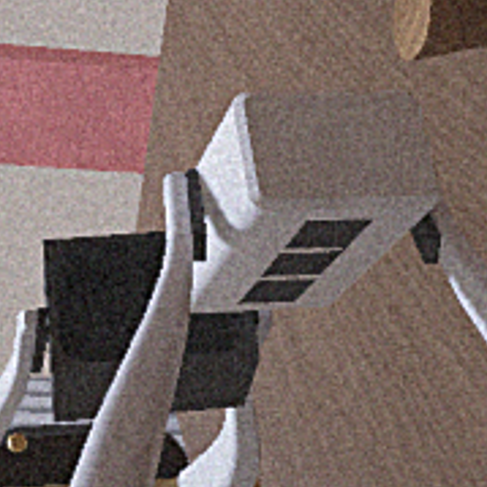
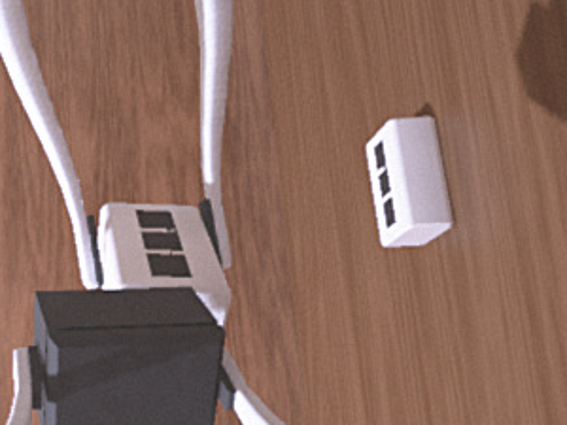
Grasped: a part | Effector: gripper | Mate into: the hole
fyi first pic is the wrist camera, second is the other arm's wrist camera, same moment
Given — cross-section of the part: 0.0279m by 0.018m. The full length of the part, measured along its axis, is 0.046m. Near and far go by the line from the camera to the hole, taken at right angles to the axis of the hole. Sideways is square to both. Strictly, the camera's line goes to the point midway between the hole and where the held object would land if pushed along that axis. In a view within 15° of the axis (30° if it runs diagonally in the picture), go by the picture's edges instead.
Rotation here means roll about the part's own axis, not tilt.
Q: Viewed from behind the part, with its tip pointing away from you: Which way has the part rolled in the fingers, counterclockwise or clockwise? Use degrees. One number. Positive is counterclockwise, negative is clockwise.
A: +6
